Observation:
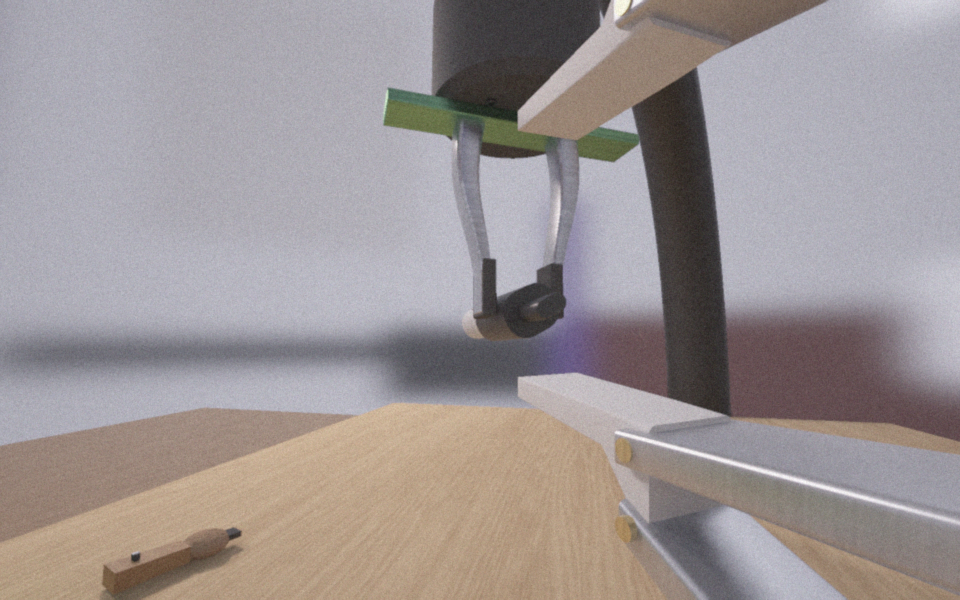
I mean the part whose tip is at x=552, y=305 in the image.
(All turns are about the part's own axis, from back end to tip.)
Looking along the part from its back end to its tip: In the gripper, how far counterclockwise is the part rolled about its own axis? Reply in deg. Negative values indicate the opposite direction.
-28

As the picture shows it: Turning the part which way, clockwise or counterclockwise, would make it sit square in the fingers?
clockwise

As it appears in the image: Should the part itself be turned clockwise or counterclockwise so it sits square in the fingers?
clockwise
